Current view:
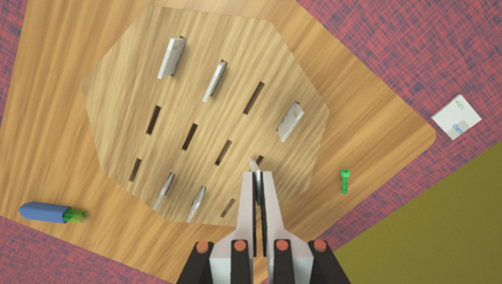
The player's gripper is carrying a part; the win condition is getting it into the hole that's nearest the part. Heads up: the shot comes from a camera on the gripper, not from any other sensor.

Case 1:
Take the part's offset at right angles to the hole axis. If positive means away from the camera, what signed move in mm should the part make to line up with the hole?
+4.1 mm
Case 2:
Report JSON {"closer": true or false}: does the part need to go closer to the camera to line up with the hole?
{"closer": false}
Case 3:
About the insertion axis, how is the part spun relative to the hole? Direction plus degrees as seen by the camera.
CCW 30°
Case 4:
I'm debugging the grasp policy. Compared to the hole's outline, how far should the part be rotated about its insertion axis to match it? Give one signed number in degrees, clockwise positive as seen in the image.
30°
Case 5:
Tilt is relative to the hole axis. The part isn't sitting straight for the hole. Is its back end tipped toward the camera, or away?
Toward
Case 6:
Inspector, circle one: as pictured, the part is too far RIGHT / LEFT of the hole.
Left
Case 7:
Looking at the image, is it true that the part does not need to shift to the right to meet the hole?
No
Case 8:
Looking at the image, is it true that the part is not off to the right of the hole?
Yes
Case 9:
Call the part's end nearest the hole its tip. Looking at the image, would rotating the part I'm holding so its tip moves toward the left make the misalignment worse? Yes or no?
Yes
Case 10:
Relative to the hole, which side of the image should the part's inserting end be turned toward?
Right
